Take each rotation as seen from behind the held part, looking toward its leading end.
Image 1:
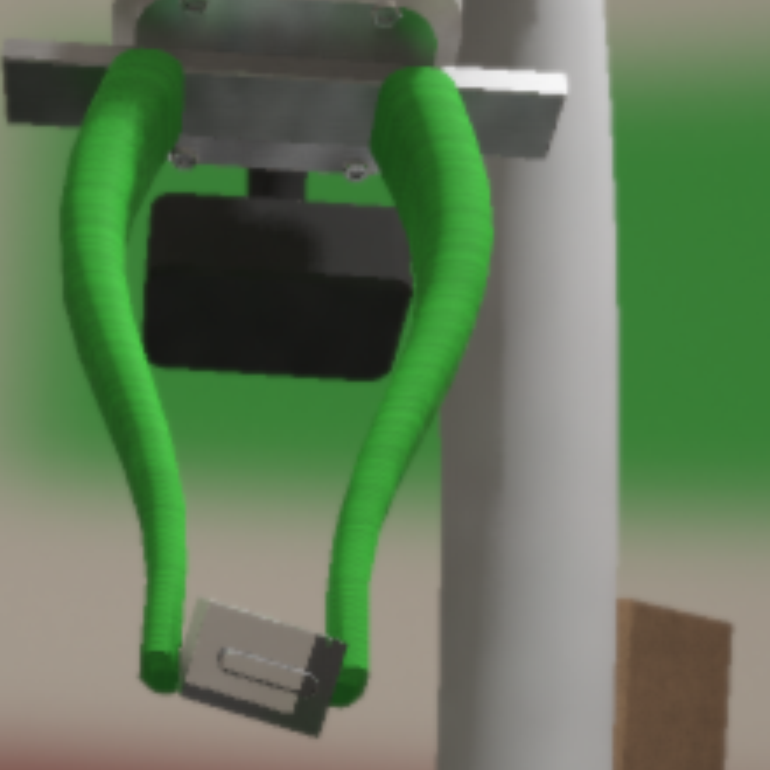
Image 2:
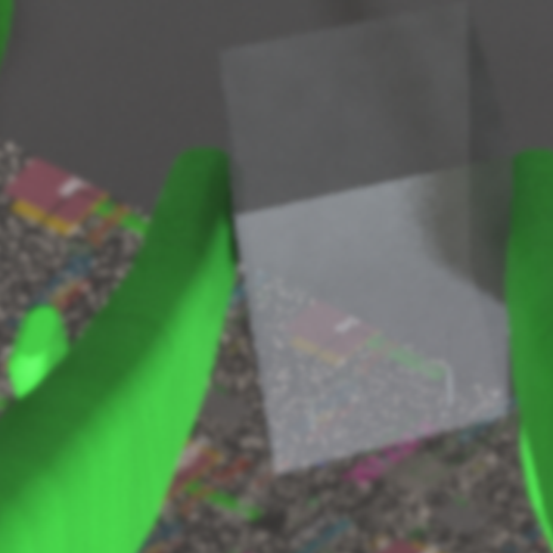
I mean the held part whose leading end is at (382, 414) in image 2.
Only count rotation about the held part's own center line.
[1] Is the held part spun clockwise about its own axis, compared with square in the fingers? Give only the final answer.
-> No
